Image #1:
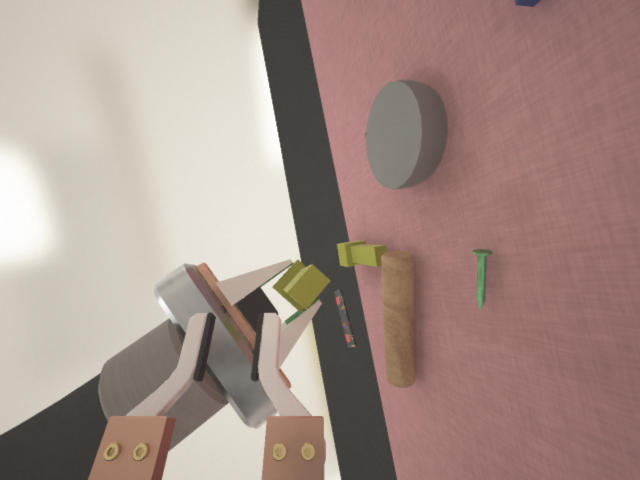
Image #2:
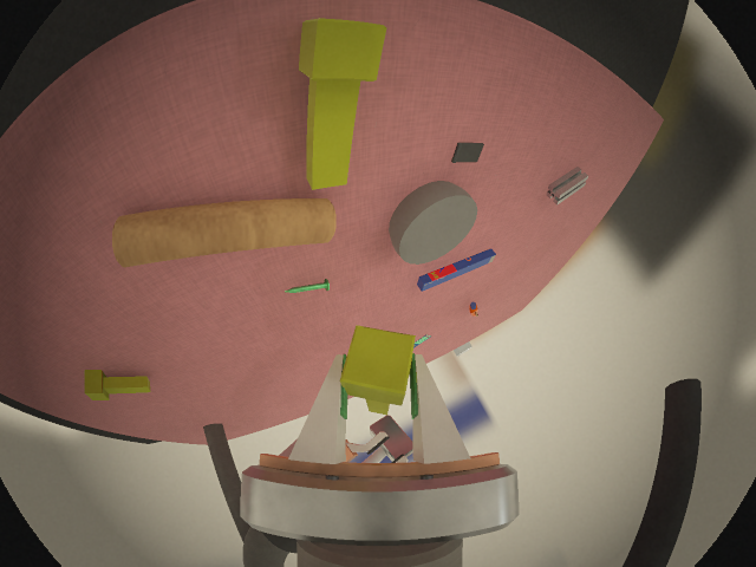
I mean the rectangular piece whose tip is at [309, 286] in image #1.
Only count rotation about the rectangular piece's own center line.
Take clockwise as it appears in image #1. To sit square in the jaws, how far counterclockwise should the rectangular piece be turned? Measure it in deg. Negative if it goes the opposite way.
-12

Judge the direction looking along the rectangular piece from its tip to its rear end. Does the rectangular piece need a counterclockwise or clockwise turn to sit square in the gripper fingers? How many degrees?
12° clockwise

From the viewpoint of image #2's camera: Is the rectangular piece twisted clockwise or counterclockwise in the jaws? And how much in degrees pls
12° clockwise

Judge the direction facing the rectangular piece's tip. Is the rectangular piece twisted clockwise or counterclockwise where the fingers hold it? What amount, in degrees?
12° counterclockwise
